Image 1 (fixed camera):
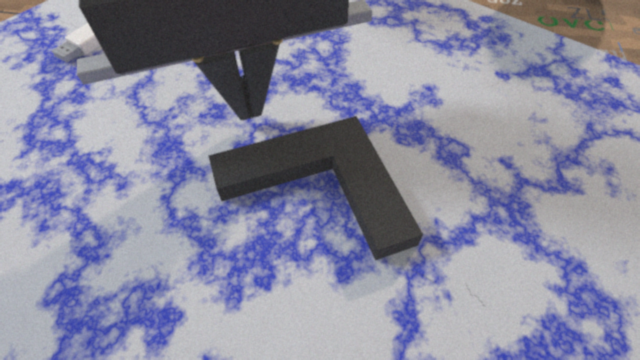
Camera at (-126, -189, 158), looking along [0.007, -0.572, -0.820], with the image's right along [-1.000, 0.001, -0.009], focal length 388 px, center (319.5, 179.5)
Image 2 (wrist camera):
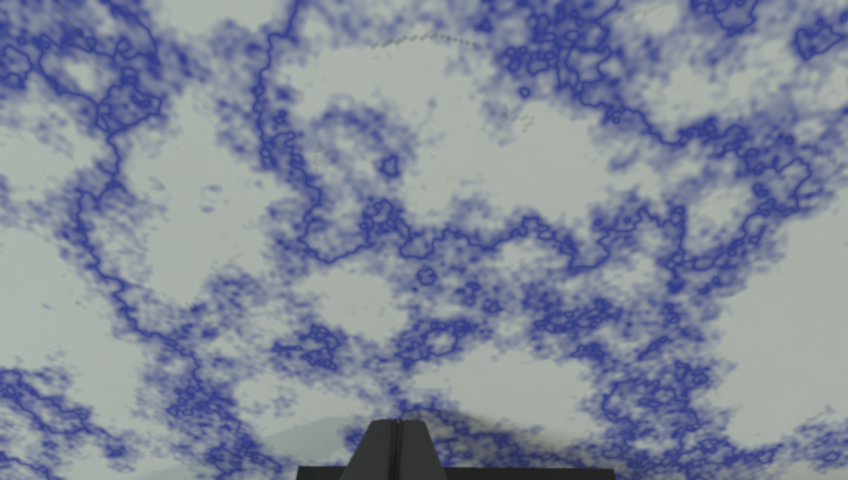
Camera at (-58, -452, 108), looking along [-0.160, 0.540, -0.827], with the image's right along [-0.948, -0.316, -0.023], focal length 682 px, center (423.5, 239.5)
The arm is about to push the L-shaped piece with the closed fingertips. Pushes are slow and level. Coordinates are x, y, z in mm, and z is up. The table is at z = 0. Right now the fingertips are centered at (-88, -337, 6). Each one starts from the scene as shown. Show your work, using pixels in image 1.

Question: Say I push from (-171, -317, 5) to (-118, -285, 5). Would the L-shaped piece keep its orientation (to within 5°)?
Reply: Center of mass: (323, 172)
Path: (411, 146) to (305, 200)
Looking along the push, its line passes 9 mm left of the center of mass.
Pushing on the left turns it clockwise.
Answer: No.

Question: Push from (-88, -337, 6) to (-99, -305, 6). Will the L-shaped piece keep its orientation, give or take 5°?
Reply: Center of mass: (323, 172)
Path: (250, 116) to (267, 163)
Looking along the push, its line passes 24 mm right of the center of mass.
Pushing on the right turns it counterclockwise.
Answer: No

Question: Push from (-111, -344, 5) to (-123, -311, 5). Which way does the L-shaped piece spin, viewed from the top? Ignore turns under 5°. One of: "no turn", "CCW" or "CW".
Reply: Center of mass: (323, 172)
Path: (295, 109) to (315, 156)
The line of the push goes through the center of mass.
That leaves almost no lever to turn it.
Answer: no turn

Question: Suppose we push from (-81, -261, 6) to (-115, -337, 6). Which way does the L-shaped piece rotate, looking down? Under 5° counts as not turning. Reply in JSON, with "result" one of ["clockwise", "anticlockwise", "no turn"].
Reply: Center of mass: (323, 172)
Path: (218, 247) to (301, 116)
Looking along the push, its line passes 25 mm left of the center of mass.
Pushing on the left turns it clockwise.
Answer: {"result": "clockwise"}

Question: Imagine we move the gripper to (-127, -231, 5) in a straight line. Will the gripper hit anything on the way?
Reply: Path of the gripper's tip: (250, 116) to (326, 320)
Height above the table: 6 mm to 5 mm
After 21 mm, a finger hits the L-shaped piece at (259, 142).
Answer: Yes.
